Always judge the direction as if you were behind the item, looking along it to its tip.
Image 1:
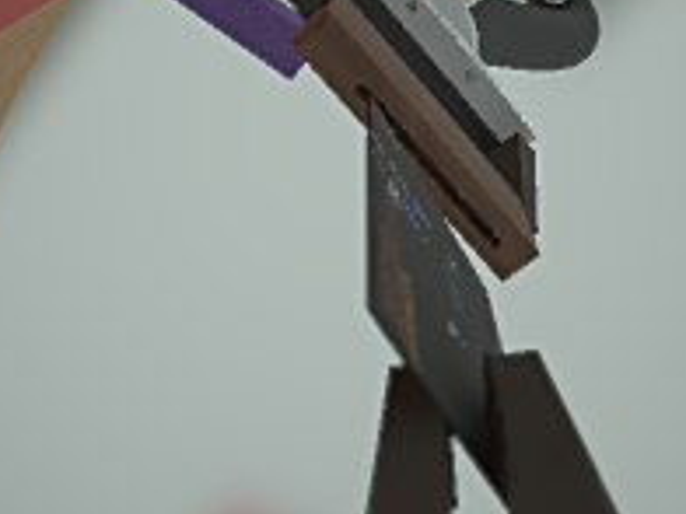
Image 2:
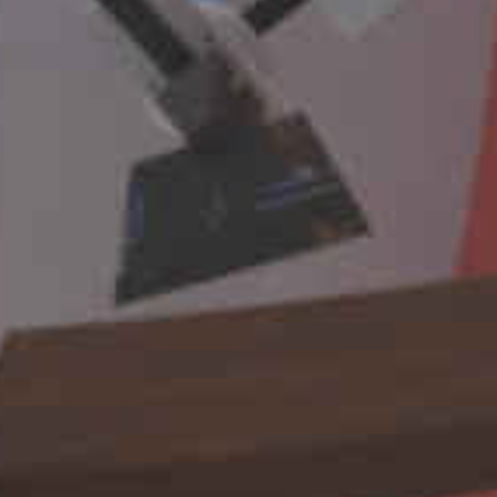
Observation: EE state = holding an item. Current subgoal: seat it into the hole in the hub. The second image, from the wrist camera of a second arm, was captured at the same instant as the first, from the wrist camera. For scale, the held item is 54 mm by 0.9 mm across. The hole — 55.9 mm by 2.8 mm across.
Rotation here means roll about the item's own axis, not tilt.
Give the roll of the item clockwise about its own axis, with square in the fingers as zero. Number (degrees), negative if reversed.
-23

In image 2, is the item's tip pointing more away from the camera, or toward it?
toward
